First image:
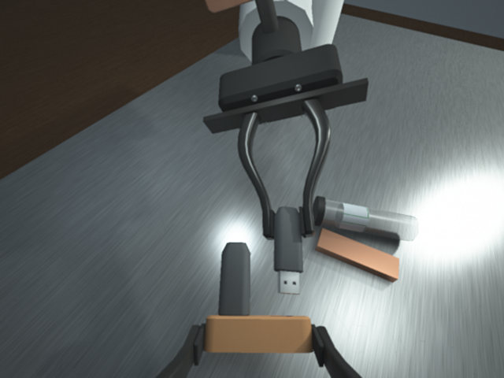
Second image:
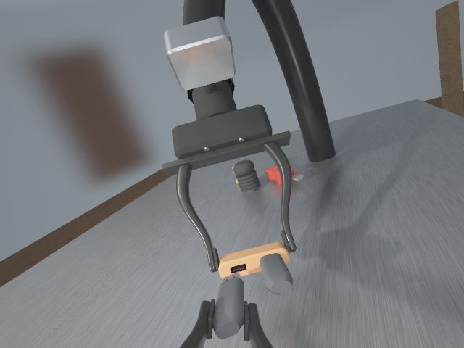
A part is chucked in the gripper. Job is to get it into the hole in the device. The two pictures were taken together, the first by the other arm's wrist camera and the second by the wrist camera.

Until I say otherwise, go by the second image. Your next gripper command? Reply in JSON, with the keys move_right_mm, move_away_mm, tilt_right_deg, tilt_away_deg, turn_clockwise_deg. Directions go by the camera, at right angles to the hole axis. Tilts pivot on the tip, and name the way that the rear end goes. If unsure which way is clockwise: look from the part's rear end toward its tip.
{"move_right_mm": 4.6, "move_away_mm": -1.2, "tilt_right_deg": 2, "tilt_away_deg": -2, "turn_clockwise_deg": 11}
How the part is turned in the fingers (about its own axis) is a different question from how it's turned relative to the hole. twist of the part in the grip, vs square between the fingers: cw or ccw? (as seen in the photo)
ccw
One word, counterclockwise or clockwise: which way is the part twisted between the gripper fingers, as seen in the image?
counterclockwise
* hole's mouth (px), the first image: (281, 316)
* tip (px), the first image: (288, 293)
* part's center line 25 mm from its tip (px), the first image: (288, 249)
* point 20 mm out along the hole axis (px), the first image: (279, 277)
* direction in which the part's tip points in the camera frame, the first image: [-0.05, 0.89, -0.44]
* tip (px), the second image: (232, 277)
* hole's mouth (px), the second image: (238, 268)
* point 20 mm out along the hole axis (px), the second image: (238, 281)
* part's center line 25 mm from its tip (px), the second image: (230, 297)
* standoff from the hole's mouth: 11.3 mm
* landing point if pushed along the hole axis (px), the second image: (232, 270)
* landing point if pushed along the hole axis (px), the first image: (289, 316)
